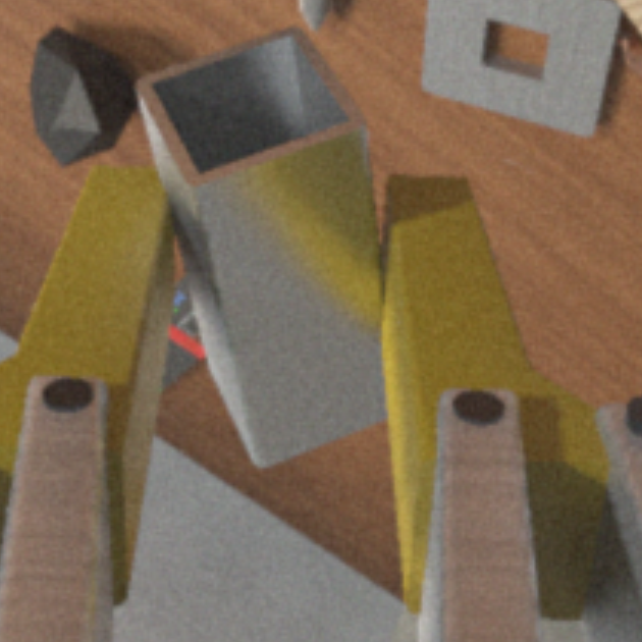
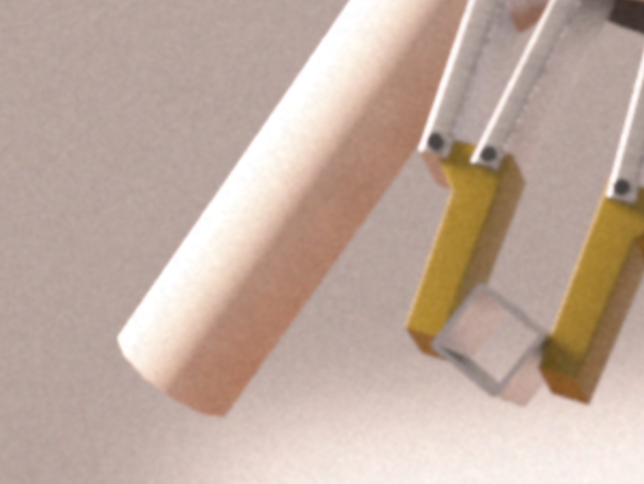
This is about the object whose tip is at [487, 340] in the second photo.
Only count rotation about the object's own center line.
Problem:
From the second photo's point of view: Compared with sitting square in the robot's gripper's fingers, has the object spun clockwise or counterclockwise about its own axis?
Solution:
clockwise
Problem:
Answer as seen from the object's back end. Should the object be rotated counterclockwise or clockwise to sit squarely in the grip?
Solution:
clockwise
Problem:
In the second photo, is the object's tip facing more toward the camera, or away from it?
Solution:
toward
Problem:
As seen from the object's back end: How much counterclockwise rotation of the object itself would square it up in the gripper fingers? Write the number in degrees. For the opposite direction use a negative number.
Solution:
-22
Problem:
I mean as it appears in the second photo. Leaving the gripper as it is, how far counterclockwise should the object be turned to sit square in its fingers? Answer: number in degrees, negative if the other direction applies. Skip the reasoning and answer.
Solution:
22
